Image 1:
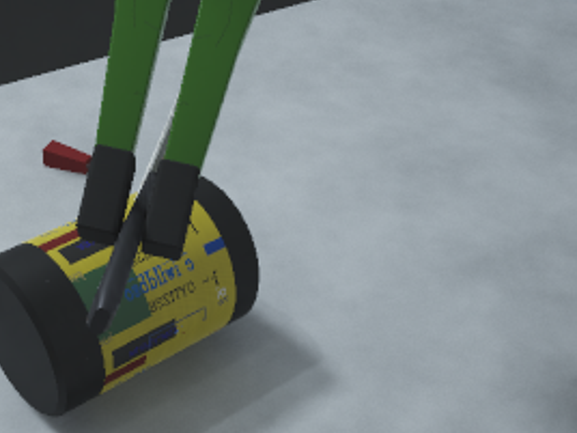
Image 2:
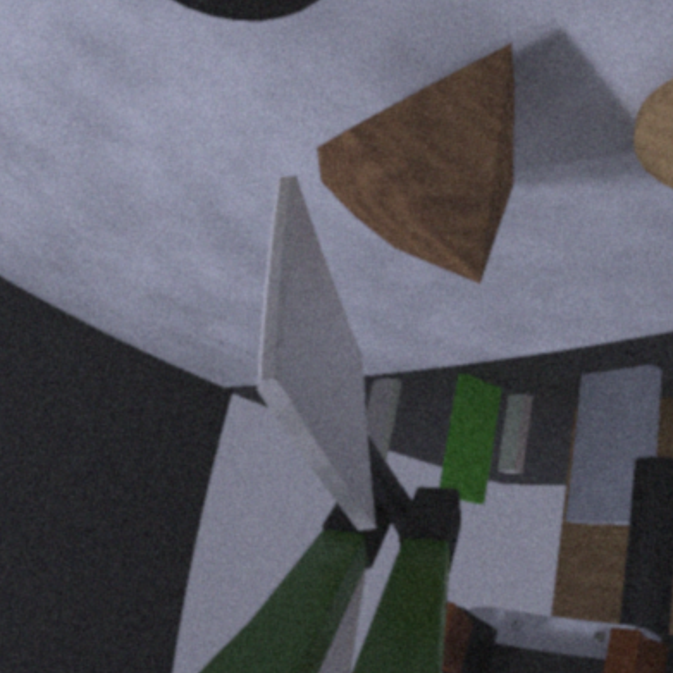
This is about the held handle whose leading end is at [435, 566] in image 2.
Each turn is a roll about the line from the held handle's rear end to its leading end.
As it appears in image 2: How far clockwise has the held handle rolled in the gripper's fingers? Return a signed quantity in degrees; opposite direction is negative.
-13
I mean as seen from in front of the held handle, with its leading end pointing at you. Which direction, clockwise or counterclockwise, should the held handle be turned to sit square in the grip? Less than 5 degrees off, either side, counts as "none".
Counterclockwise
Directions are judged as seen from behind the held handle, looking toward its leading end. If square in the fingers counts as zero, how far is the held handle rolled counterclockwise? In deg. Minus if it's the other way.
13
